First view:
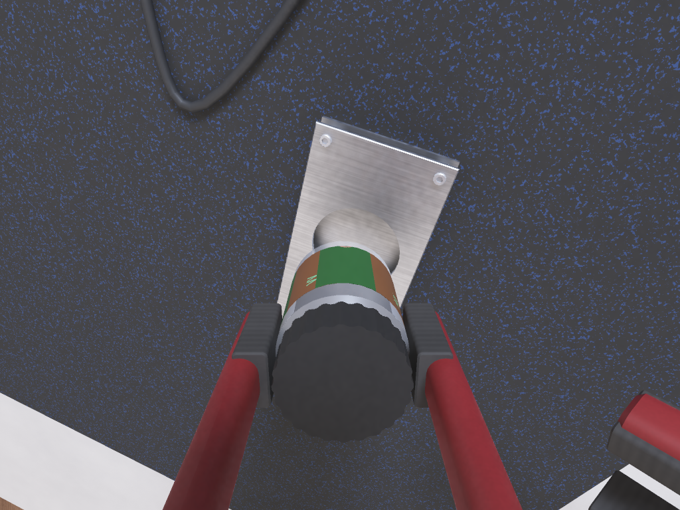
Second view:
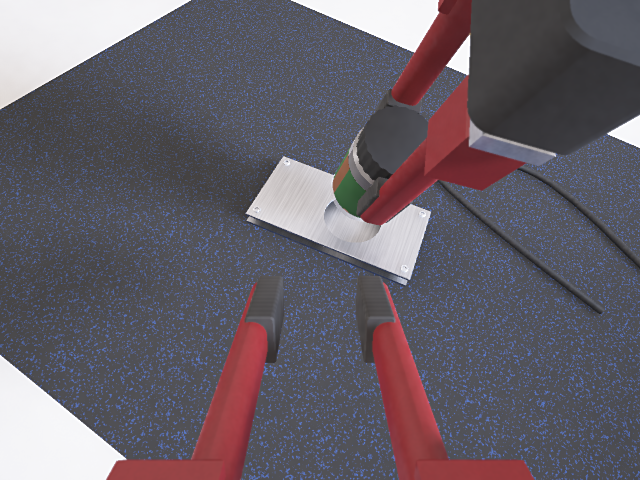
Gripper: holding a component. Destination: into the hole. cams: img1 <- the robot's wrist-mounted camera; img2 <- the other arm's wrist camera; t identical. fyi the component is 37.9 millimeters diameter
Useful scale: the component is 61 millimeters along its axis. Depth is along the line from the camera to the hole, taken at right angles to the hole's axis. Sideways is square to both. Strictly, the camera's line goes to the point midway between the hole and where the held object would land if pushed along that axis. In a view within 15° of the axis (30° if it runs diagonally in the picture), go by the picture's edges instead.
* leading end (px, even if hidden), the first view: x=342, y=286
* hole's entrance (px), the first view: x=354, y=249
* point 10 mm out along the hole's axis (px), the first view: x=349, y=261
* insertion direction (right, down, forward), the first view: [0.24, -0.49, 0.84]
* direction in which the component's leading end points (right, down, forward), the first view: [0.00, -0.36, 0.93]
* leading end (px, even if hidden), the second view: x=360, y=192
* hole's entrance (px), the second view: x=352, y=217
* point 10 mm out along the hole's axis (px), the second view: x=355, y=208
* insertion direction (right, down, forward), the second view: [-0.09, 0.51, 0.85]
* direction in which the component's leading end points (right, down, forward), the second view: [-0.21, 0.26, 0.94]
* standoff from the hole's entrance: 28.7 mm
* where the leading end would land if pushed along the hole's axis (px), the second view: x=352, y=219
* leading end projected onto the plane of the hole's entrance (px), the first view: x=358, y=250
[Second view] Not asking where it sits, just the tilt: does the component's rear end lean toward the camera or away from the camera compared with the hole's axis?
toward
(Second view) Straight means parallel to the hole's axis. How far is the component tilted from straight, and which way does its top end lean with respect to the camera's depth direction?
13 degrees, top end toward the camera
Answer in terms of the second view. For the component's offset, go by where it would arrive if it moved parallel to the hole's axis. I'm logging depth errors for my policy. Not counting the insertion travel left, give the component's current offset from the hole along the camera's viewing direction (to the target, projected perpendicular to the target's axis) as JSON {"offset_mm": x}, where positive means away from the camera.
{"offset_mm": -1.6}
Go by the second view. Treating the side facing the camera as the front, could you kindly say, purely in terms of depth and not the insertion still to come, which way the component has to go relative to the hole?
Toward the back
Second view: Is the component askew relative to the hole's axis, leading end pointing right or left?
left
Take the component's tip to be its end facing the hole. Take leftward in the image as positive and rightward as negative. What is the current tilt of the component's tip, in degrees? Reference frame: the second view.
11°
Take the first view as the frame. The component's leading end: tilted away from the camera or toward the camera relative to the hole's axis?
away
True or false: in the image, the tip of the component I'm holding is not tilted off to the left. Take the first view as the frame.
False
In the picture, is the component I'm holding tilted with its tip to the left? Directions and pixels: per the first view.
Yes
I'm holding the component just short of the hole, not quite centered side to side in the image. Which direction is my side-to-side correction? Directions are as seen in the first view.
Leftward.
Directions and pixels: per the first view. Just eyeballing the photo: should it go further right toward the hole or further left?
It should go further left.
